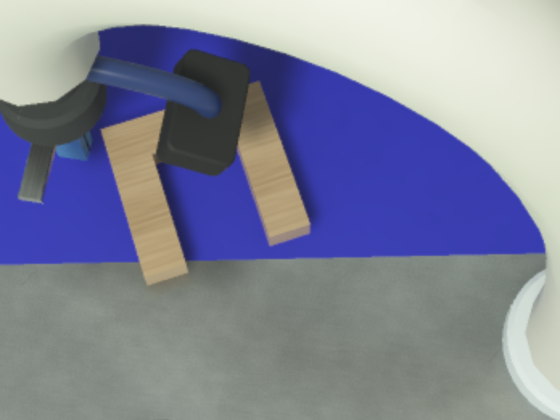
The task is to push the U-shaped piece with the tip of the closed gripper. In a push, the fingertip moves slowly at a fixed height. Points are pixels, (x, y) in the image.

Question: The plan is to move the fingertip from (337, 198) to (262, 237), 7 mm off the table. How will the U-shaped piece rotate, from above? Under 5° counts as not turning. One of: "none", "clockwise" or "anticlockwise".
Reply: clockwise

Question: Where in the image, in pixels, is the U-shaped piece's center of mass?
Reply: (200, 170)
